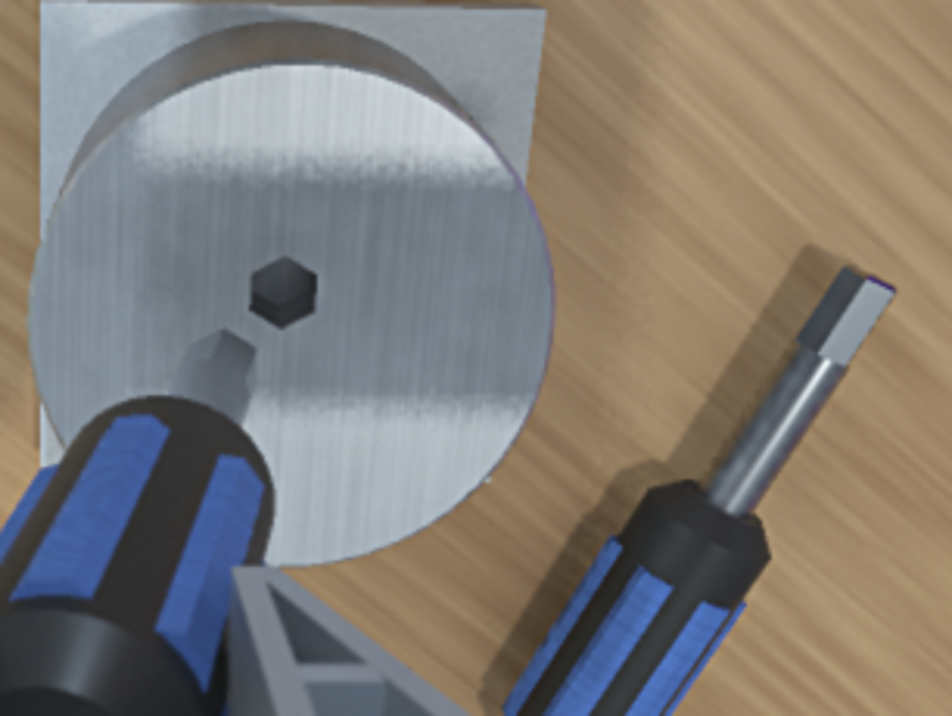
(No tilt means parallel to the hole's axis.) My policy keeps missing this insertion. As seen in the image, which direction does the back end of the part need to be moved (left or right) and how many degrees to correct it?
Right, 8 degrees

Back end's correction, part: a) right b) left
a

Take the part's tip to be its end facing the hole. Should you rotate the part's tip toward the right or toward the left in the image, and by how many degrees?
Toward the left, 8°

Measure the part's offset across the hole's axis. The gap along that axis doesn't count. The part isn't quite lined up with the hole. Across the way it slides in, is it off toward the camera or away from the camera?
away

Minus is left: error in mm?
-6 mm

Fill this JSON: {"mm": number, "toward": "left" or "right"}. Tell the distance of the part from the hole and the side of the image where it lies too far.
{"mm": 6, "toward": "left"}
